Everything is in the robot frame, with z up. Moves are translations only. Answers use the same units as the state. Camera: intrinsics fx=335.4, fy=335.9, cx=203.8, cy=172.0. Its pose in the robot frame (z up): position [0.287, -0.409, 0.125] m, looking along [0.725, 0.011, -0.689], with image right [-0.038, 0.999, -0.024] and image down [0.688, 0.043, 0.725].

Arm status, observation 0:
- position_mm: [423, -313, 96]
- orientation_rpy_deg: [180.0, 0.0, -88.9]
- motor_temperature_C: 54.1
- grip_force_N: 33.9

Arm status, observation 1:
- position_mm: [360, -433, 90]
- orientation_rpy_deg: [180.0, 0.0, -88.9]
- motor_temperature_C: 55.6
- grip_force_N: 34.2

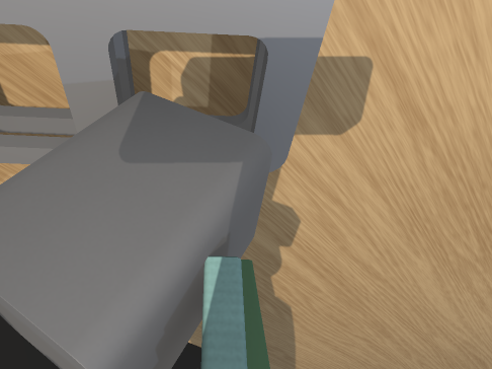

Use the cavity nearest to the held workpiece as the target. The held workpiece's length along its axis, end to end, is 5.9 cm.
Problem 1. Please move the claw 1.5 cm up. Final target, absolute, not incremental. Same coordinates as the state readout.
[360, -433, 105]
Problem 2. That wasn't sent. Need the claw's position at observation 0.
[423, -313, 96]
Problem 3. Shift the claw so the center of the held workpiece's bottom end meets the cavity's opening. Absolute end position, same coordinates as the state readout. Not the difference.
[348, -437, 70]
